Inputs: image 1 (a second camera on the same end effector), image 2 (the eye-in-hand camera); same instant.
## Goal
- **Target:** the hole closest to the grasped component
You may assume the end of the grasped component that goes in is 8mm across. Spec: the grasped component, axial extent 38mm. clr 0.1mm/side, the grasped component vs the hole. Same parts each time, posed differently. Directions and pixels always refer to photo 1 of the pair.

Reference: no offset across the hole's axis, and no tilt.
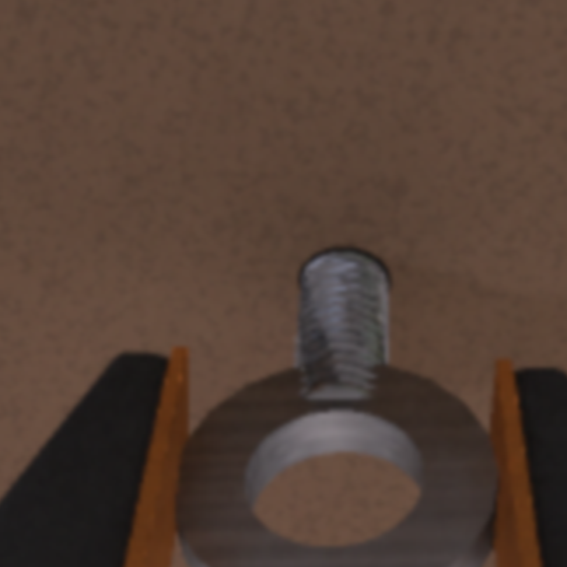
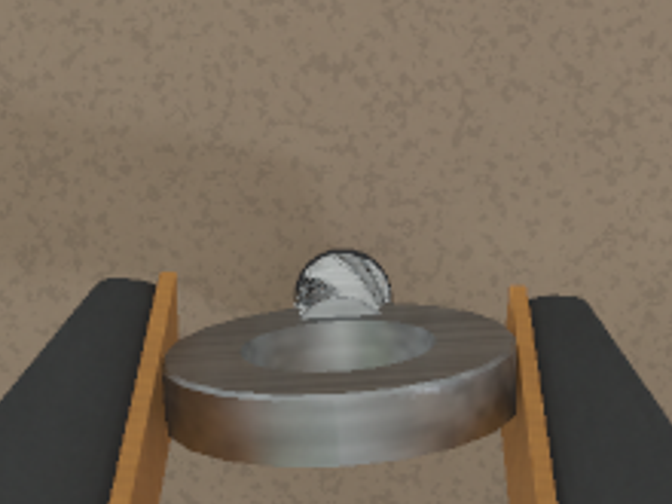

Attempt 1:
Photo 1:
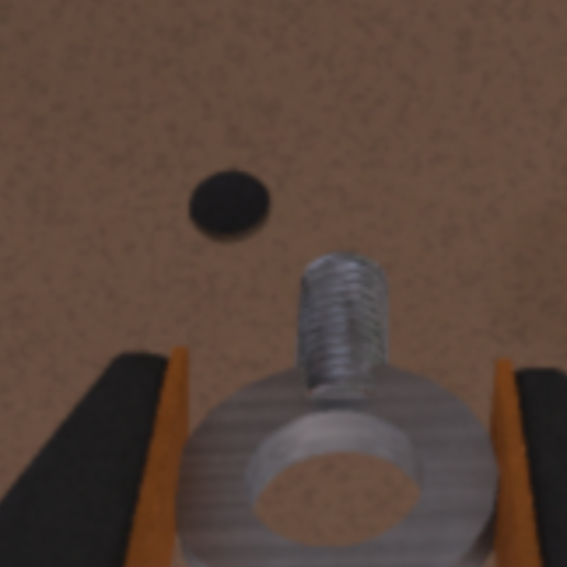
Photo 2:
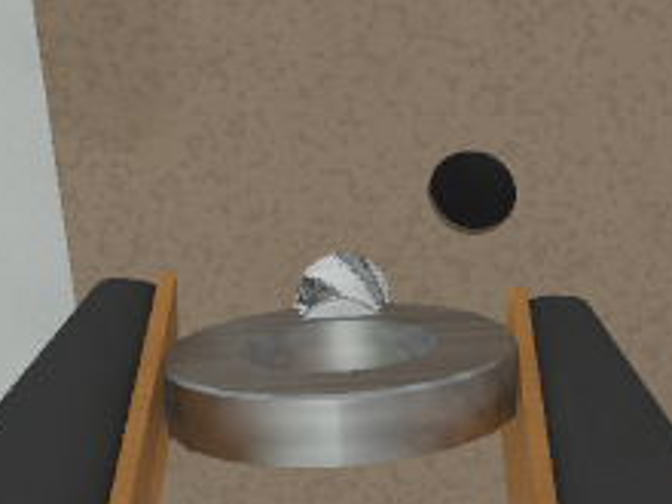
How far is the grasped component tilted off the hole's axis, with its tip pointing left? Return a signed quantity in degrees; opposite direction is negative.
-11.2
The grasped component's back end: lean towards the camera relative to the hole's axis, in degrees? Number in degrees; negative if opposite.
-8.0
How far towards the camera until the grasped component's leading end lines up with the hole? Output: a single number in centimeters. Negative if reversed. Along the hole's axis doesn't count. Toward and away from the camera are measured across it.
-0.13
